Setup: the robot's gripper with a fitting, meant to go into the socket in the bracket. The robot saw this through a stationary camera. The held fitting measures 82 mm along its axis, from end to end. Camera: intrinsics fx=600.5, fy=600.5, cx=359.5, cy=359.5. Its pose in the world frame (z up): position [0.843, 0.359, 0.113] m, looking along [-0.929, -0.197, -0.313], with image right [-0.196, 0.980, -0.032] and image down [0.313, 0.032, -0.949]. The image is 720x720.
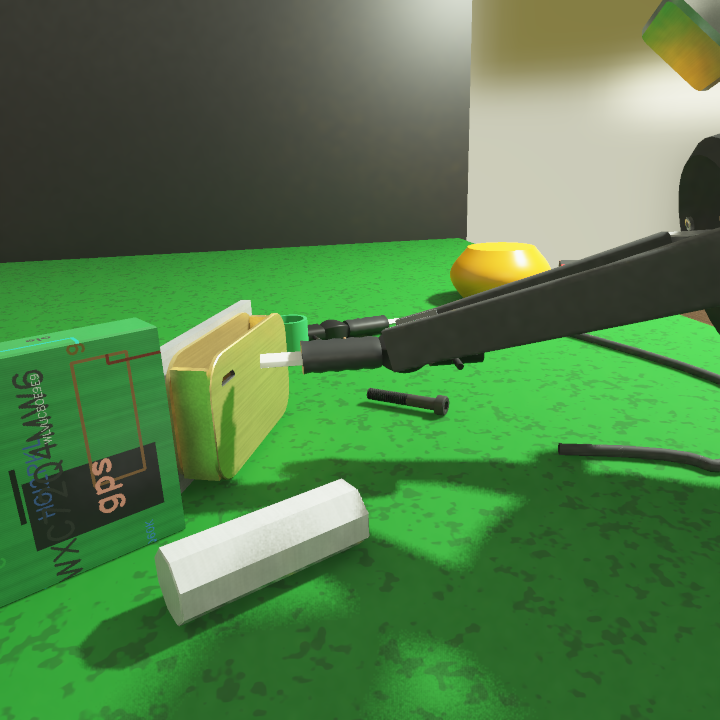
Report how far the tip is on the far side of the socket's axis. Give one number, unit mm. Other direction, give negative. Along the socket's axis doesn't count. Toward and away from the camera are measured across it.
4.1

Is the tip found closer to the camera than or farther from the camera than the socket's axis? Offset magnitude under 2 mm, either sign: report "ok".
Farther

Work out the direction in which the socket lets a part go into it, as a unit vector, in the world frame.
[0.00, -1.00, 0.00]

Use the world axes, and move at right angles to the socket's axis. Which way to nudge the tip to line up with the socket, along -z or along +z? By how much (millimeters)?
-z, 4.7 mm

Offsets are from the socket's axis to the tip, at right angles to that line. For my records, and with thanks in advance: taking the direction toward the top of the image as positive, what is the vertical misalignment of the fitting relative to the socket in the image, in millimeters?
+6.5 mm

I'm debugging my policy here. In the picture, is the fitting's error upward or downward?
Upward

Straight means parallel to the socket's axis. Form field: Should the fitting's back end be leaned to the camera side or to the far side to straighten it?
The back end should be leaned 19° to the camera side.

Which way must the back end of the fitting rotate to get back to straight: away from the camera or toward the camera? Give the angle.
Toward the camera, 19°

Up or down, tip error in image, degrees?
Down 6°

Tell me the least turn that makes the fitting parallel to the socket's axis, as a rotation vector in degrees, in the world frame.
[0, 0, -20]
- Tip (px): (259,360)
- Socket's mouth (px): (228,377)
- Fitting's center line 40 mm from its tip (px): (368,352)
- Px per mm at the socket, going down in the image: 2.8
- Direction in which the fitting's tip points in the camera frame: [-0.99, 0.07, -0.13]
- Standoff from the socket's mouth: 10.2 mm
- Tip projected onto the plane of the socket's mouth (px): (233,359)
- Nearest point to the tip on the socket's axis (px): (255,378)
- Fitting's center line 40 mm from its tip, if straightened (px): (368,364)
